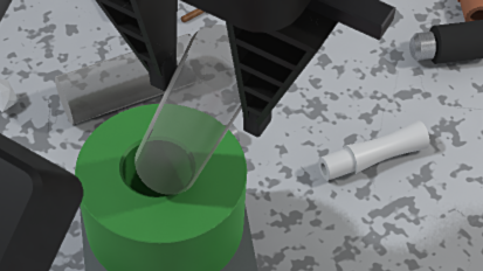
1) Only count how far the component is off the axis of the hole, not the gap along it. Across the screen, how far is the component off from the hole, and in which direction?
3.8 mm to the right
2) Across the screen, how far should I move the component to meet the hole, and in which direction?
3.8 mm to the left
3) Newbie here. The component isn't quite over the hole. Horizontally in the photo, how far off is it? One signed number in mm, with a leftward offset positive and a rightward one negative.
-3.8 mm
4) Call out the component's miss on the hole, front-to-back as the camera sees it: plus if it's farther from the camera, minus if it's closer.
-6.5 mm
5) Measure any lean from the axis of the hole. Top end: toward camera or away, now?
toward
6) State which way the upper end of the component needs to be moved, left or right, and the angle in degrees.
Left, 16 degrees
